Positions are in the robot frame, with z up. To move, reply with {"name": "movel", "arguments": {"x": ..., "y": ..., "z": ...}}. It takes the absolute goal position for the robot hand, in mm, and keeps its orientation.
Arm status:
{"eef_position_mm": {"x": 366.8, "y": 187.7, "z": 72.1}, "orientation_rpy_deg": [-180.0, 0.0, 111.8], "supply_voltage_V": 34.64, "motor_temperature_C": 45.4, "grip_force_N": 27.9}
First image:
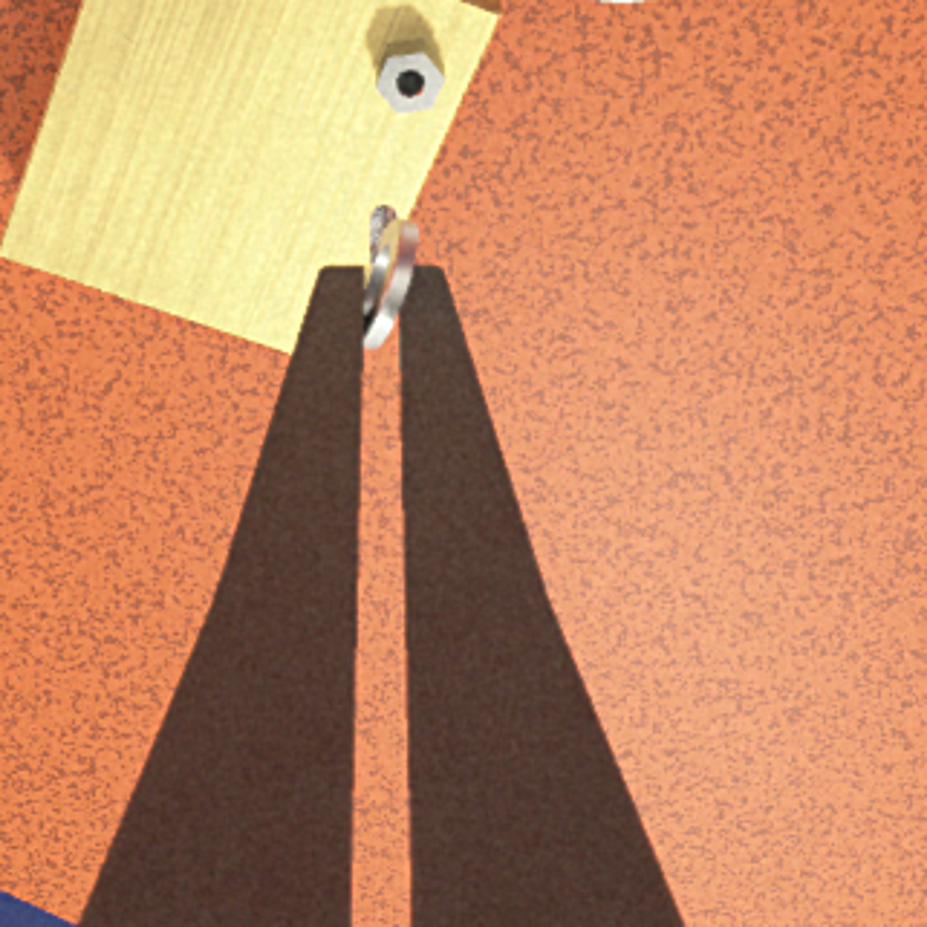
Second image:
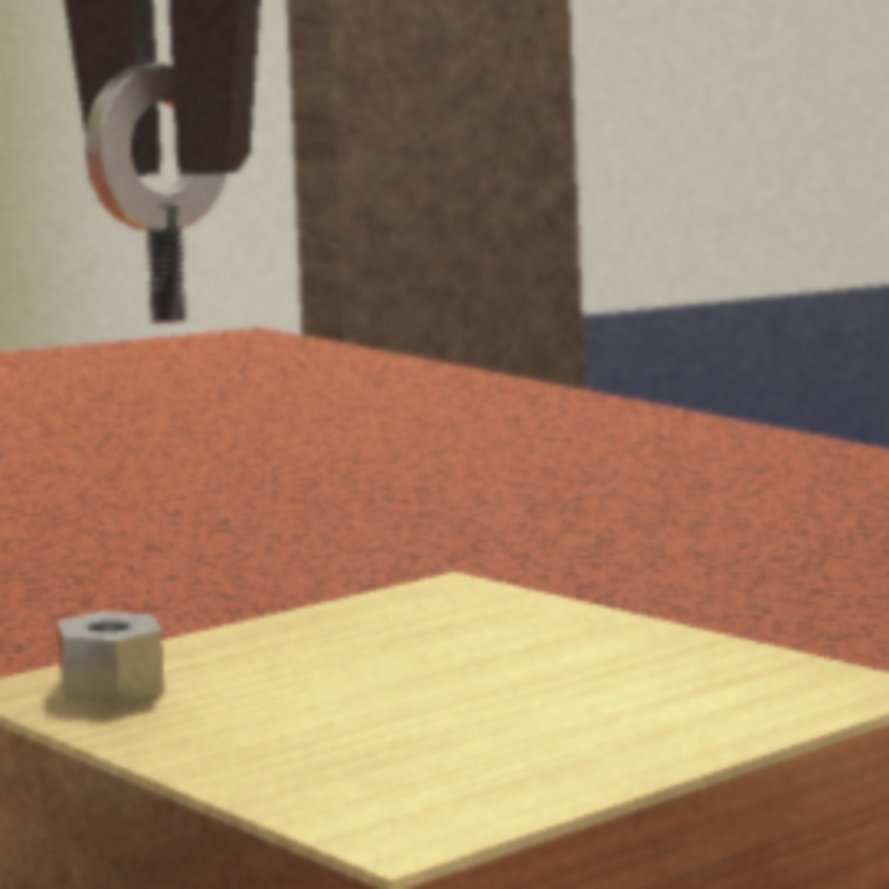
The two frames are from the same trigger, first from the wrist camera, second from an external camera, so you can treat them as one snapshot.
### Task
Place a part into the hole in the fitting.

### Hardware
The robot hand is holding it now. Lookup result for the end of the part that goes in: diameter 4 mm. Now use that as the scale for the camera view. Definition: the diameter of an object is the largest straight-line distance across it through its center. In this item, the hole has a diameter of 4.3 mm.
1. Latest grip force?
27.9 N
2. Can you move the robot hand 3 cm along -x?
{"name": "movel", "arguments": {"x": 336.8, "y": 187.7, "z": 72.1}}
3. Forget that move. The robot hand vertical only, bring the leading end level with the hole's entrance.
{"name": "movel", "arguments": {"x": 366.8, "y": 187.7, "z": 42.7}}
